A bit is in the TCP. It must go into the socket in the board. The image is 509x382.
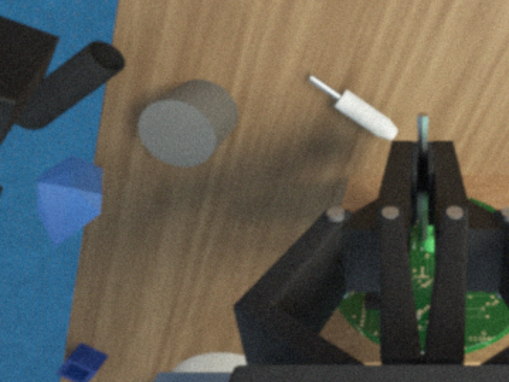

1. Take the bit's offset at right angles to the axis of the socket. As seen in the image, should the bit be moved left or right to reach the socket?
Right
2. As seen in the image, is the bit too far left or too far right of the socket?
Too far left
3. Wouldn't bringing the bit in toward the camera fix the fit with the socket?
No
